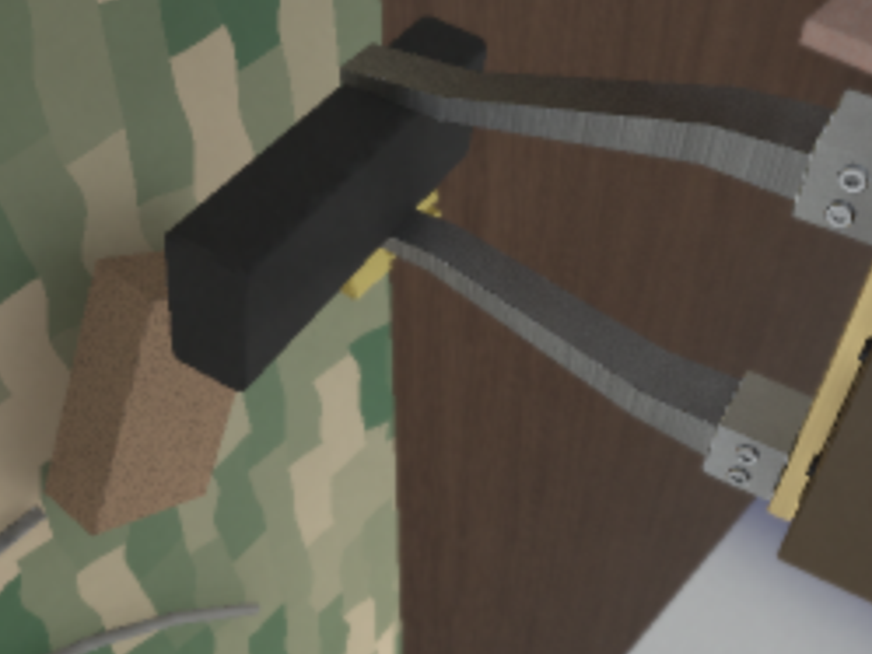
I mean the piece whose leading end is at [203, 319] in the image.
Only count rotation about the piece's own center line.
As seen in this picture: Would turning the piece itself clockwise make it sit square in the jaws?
no

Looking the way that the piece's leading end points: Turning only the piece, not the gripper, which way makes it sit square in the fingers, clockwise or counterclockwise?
clockwise

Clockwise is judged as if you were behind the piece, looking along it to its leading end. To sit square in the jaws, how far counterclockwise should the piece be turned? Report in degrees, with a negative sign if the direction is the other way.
-6
